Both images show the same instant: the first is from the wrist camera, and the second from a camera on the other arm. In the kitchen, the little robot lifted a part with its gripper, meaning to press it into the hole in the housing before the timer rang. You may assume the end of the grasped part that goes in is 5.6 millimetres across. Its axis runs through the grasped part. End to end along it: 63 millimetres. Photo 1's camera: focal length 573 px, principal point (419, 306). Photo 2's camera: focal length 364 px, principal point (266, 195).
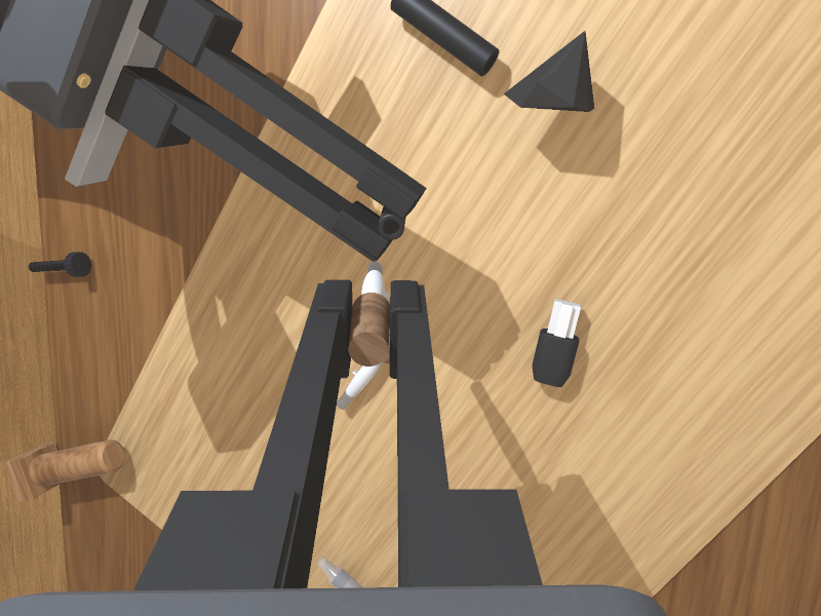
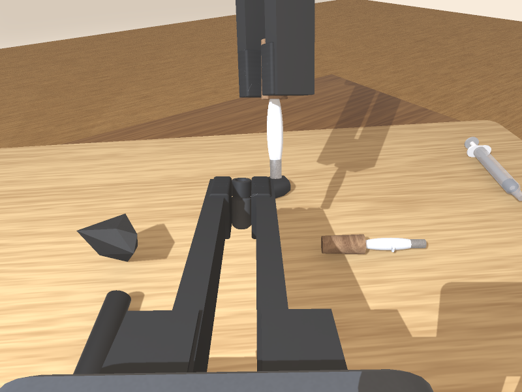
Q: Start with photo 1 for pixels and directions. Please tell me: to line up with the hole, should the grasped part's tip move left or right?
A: right

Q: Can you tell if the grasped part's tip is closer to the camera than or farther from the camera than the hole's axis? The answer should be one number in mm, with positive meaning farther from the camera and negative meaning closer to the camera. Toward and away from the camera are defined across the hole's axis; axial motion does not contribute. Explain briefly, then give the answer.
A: Photo 1: tip at (375, 268), hole at (391, 227)
Photo 2: tip at (275, 177), hole at (241, 179)
Let g be the gap along the axis, d the offset away from photo 1's camera, and s the offset to the right in photo 1
s ≈ -2.5 mm
In photo 1 it looks 16.0 mm out along the axis: 0.31 g + 0.95 d + 0.02 s = 16.0
In photo 2 it looks 0.9 mm out along the axis: 0.97 g + 0.07 d + 0.22 s = 0.9
Solving: g = 0.3 mm, d = 16.8 mm
=> 16.8

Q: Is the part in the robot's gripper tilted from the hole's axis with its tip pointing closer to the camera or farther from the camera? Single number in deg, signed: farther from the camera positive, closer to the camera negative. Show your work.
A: Tip at (375, 268)
50 mm back along its center line: (370, 328)
If it were straight, that would be at (360, 330)
The difference has a component of 3.5 px closer to the camera
At about 2.98 px/mm, that's 3.5 / 2.98 = 1.2 mm
Its tail end leans asin(1.2 / 50) = 1° that way, so its tip points farther from the camera
=> 1

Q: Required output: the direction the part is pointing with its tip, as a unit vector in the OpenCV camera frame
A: [-0.04, -0.42, 0.91]

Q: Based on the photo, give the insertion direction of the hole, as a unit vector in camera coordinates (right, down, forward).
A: [0.02, -0.43, 0.90]

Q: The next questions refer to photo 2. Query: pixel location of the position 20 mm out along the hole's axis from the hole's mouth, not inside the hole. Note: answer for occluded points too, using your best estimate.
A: (241, 137)

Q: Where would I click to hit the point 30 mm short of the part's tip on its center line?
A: (274, 114)

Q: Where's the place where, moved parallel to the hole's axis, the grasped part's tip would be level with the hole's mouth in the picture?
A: (275, 178)

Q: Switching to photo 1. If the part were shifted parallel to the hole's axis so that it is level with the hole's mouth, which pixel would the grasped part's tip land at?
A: (375, 267)

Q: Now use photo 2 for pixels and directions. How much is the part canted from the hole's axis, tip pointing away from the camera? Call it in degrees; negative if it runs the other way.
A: -2
